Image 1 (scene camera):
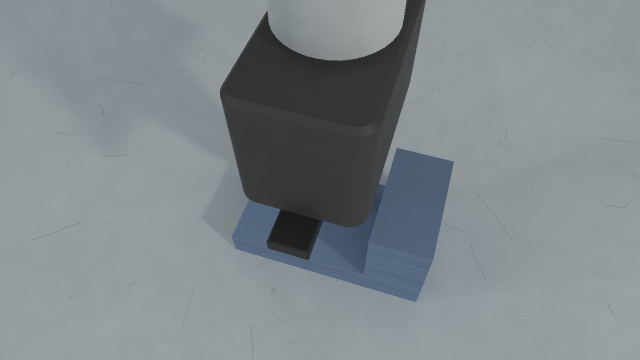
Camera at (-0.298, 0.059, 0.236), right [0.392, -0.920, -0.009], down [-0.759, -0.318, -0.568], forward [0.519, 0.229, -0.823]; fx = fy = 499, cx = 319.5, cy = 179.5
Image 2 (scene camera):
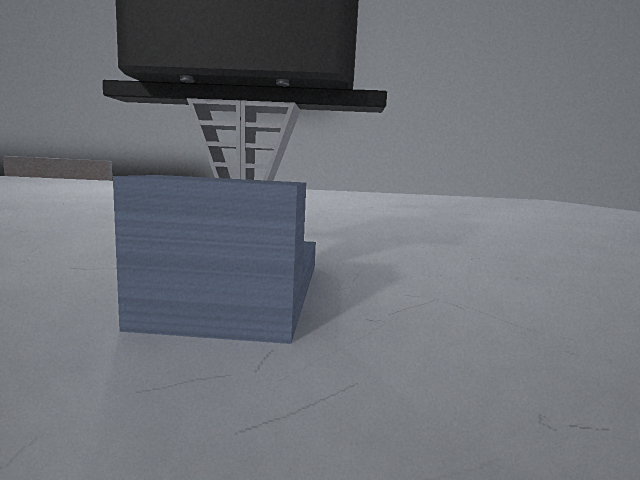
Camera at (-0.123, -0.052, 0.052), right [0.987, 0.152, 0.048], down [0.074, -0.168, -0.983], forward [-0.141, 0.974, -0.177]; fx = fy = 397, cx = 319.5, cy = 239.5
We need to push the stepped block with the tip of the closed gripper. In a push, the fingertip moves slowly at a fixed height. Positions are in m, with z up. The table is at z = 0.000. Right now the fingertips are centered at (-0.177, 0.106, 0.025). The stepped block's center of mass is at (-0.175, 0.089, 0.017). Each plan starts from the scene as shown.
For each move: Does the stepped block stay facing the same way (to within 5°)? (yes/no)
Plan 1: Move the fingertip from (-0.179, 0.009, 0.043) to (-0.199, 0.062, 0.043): no
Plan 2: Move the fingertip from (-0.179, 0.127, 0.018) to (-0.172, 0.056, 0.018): yes
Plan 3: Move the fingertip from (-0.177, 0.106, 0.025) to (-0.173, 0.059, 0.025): yes
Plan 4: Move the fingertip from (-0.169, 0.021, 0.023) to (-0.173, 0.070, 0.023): yes
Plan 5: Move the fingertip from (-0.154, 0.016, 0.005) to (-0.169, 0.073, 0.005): yes
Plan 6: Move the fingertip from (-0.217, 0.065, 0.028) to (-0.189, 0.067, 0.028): no
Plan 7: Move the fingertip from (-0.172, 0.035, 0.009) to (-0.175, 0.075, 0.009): yes
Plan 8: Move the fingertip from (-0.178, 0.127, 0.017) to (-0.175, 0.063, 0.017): yes
